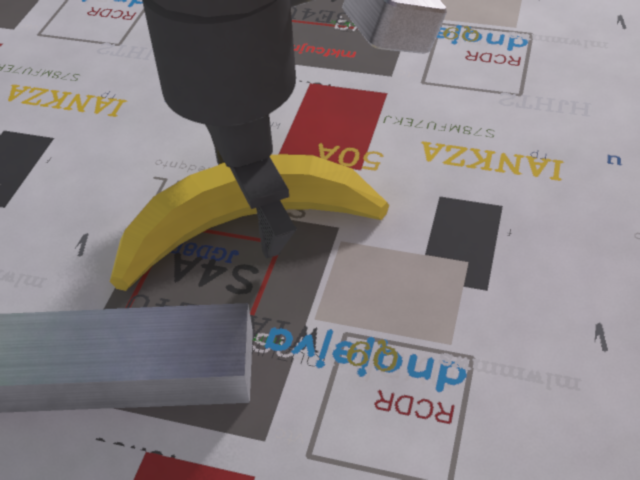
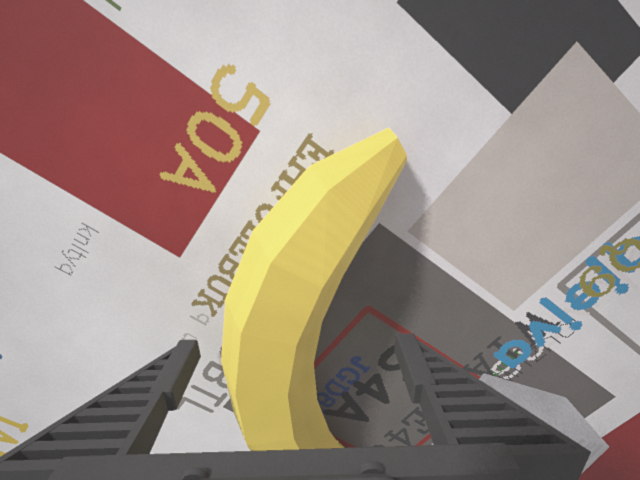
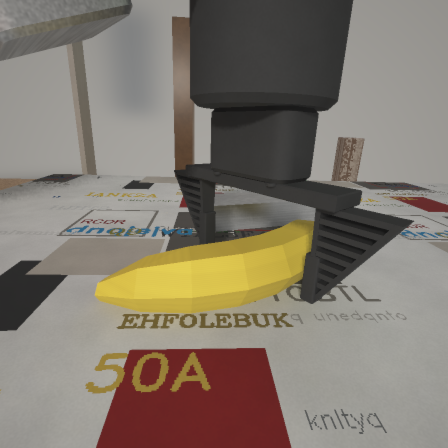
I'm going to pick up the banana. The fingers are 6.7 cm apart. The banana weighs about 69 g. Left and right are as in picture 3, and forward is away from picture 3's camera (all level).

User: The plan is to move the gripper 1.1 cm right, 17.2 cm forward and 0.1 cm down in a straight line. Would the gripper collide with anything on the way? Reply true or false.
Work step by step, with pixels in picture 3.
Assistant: Path of the gripper's tip: (249, 266) to (246, 195)
Height above the table: 0.8 cm to 0.8 cm
After 1.3 cm, a finger hits the banana at (296, 273).
Answer: true
